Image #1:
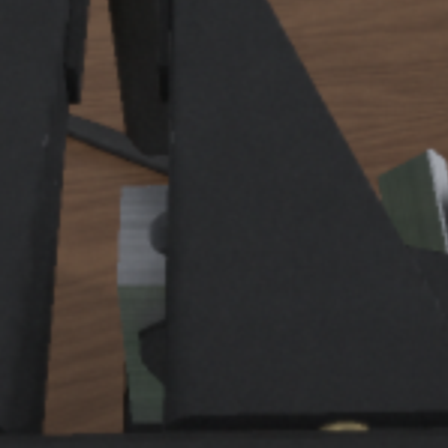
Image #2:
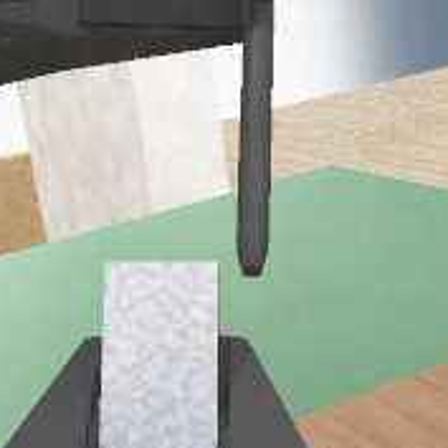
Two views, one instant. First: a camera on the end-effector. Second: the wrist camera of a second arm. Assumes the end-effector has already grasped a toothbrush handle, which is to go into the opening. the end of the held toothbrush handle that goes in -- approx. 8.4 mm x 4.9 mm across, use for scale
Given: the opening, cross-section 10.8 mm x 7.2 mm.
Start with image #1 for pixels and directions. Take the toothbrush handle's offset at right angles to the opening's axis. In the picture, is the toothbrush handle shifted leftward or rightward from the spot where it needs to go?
It's shifted leftward.

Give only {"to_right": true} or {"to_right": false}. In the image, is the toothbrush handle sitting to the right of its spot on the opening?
{"to_right": false}

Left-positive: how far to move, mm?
-3.6 mm

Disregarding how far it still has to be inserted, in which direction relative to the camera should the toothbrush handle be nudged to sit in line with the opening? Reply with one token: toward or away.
toward

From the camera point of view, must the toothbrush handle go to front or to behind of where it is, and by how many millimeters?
To front, 12.4 mm

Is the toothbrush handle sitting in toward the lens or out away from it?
out

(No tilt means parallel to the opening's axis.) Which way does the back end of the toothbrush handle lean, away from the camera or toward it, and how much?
Away from the camera, 2.0 degrees.

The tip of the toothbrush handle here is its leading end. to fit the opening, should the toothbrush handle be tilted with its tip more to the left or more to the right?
left

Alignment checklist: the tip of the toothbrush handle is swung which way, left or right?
right

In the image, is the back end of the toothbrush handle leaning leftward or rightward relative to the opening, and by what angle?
Leftward, 1.6°
